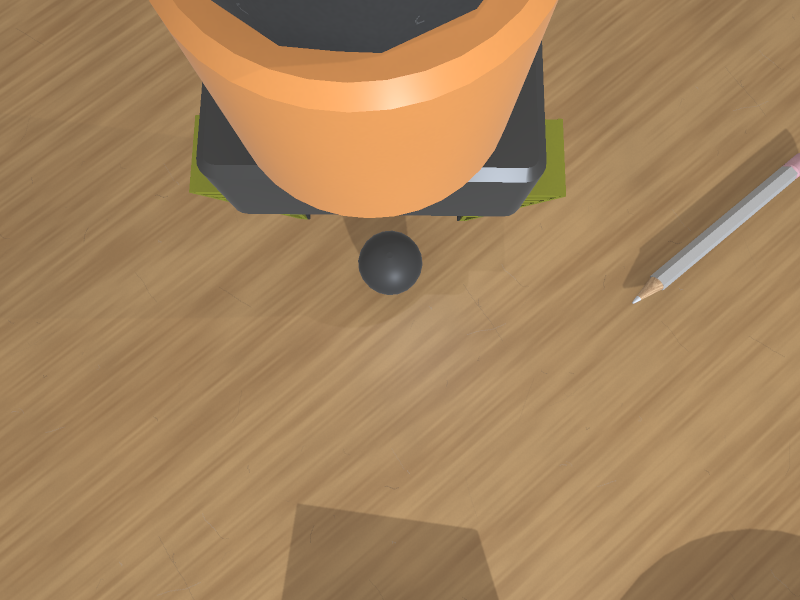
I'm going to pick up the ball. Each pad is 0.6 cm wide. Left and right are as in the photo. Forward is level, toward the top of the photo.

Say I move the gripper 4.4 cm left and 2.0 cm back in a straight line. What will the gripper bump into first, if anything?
Nothing
